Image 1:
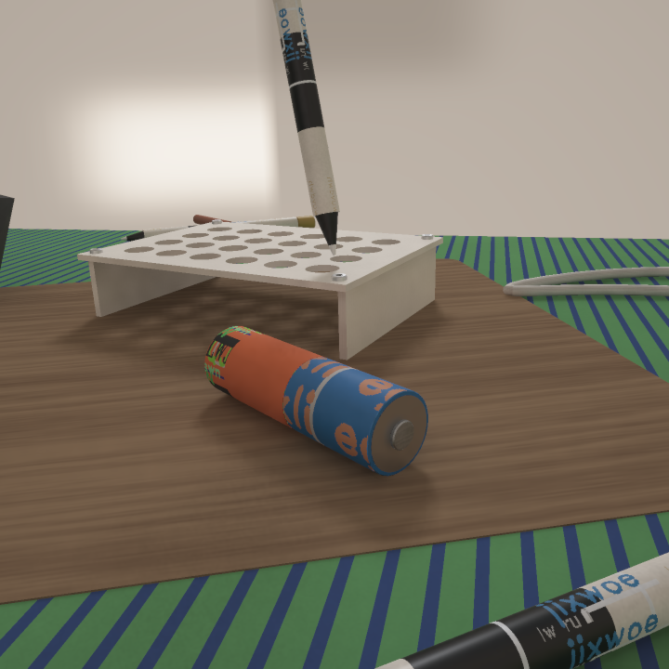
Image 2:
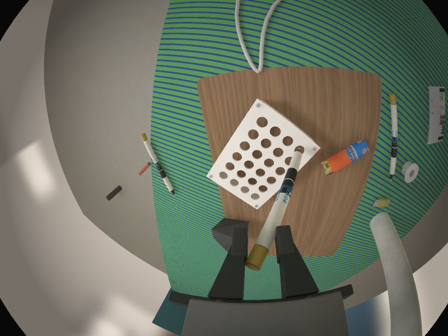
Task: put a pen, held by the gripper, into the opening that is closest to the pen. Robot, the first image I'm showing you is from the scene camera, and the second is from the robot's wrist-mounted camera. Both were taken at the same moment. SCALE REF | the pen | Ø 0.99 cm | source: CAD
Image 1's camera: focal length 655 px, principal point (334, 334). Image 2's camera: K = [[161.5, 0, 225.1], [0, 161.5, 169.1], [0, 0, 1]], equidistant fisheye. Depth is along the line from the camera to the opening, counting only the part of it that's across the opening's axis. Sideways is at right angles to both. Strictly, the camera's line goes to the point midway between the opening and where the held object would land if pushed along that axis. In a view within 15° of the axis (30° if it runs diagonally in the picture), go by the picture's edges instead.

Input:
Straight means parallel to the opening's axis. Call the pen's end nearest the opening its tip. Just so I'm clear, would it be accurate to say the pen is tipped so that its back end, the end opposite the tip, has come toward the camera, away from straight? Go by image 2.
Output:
No
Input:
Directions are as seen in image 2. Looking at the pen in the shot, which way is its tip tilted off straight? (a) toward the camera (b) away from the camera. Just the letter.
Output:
a
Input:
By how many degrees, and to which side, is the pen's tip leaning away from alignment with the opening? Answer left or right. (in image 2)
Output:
16 degrees, right
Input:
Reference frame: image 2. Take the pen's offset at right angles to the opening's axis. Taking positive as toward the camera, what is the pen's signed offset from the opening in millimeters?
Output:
+4.7 mm
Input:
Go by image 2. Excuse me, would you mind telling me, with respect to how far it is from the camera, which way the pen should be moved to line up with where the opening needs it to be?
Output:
Farther from the camera
